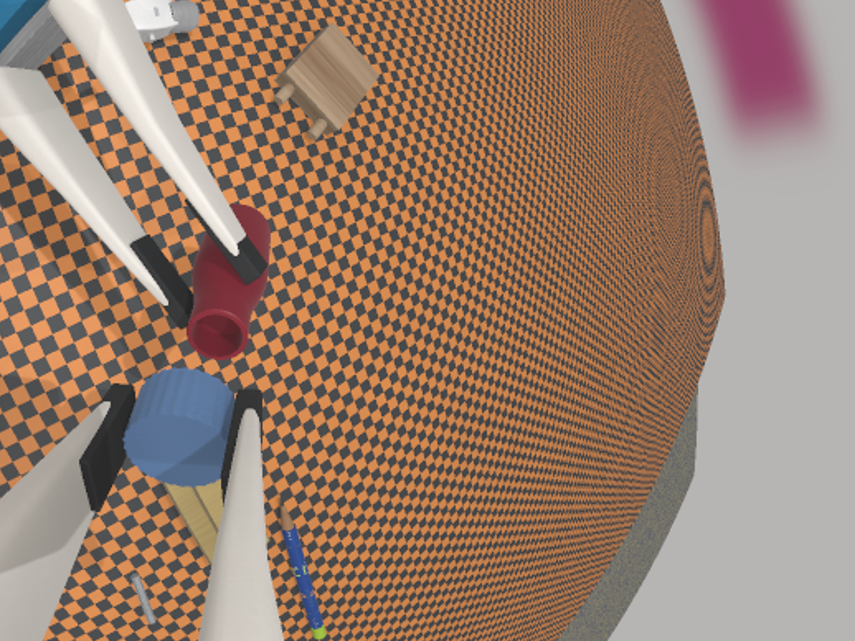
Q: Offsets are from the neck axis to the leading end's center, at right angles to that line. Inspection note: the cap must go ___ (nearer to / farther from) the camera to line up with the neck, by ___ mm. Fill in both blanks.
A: Nearer to, 3 mm
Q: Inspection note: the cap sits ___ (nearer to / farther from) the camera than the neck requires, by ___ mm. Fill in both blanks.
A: Farther from, 3 mm
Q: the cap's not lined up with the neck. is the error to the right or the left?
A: to the left
